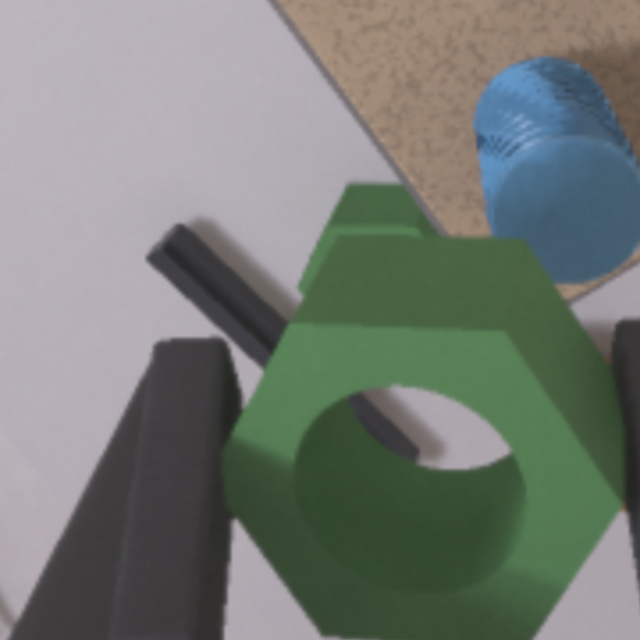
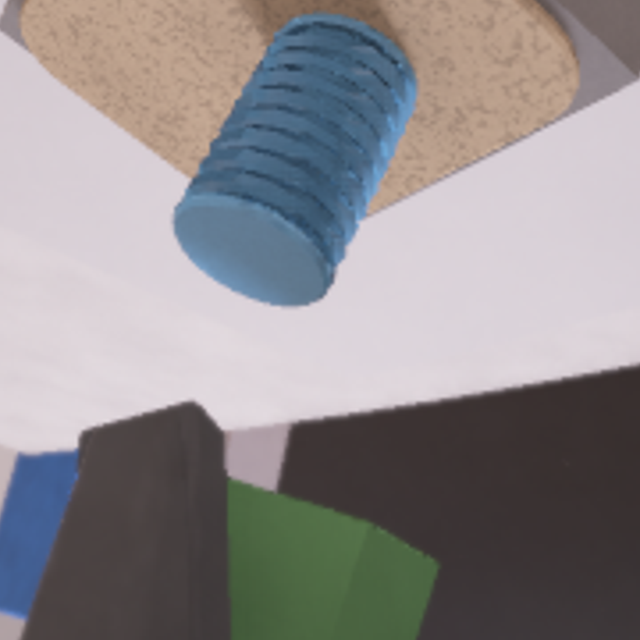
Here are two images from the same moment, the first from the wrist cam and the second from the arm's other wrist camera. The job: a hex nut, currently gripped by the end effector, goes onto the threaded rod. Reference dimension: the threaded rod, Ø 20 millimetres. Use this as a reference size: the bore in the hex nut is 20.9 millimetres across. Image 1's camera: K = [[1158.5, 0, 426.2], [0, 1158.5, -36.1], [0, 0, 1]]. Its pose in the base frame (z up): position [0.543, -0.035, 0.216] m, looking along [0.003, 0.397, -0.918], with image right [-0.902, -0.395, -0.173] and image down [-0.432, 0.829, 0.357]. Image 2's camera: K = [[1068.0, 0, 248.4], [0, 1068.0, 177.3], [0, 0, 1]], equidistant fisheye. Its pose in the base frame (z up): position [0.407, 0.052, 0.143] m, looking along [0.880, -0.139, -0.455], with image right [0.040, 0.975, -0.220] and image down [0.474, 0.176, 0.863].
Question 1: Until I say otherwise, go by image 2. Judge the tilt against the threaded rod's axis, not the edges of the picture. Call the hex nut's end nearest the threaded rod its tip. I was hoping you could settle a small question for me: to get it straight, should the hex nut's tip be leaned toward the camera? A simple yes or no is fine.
No
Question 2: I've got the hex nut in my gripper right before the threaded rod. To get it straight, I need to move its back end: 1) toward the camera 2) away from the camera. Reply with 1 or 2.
1
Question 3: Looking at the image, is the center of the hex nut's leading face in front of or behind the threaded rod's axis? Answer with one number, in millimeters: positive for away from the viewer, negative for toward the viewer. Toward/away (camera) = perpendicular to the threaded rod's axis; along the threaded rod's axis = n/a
9
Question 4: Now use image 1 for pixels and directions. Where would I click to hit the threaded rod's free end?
(570, 214)
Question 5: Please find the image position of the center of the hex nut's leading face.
(440, 379)
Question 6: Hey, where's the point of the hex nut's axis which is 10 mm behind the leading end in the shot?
(422, 442)
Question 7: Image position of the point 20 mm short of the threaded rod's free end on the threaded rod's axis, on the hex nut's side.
(598, 302)
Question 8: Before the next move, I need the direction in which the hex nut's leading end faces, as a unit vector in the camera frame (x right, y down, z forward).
[0.18, -0.24, 0.96]
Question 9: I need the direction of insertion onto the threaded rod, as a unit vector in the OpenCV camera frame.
[-0.02, -0.24, 0.97]
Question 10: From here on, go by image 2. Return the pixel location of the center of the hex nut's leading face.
(278, 512)
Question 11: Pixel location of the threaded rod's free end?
(247, 258)
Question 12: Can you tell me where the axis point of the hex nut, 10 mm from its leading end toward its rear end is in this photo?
(248, 597)
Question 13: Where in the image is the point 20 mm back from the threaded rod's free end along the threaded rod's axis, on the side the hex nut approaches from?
(166, 412)
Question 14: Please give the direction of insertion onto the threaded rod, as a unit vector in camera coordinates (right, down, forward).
[0.41, -0.75, 0.52]
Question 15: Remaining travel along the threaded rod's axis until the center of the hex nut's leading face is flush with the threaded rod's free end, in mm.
22 mm
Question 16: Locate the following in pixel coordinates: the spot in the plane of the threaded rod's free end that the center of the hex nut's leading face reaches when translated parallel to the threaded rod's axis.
(352, 348)
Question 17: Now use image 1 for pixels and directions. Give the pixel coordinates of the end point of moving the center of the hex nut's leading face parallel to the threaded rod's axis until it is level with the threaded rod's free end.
(435, 273)
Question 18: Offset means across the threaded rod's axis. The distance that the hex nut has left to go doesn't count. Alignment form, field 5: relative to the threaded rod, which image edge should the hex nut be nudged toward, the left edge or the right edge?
Right edge
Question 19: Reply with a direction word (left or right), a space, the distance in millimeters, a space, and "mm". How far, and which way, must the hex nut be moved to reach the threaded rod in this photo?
right 17 mm
